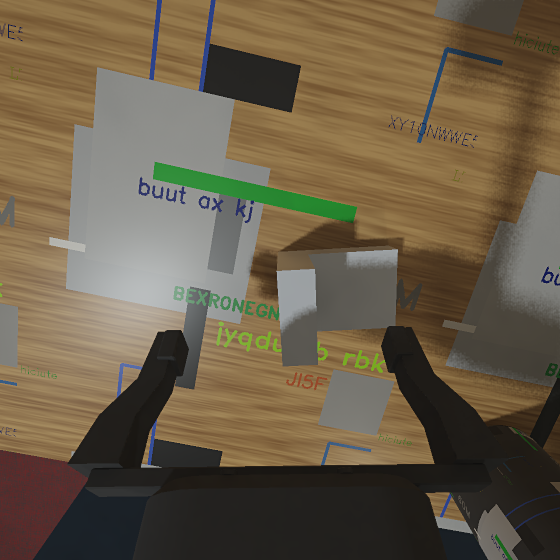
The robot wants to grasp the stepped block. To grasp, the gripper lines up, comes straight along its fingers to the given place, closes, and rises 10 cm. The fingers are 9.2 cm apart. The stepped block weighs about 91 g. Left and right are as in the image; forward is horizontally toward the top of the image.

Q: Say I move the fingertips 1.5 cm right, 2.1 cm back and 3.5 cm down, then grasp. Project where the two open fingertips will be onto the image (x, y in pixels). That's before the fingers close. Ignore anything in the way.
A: (232, 348) and (388, 345)

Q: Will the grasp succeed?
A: Yes.

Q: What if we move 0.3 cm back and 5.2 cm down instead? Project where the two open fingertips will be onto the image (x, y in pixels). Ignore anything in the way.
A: (210, 308) and (357, 305)

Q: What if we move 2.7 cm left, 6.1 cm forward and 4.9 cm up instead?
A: (14, 206) and (357, 198)

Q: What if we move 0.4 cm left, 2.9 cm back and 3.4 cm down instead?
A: (199, 360) and (354, 358)

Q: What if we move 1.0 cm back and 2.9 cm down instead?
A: (202, 334) and (366, 331)

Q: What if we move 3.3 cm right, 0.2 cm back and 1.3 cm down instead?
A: (259, 333) and (441, 329)

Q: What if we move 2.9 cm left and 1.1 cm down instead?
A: (135, 330) and (319, 327)

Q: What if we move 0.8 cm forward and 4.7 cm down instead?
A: (207, 295) and (360, 292)

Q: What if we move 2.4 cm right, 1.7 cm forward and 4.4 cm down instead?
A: (246, 281) and (403, 278)
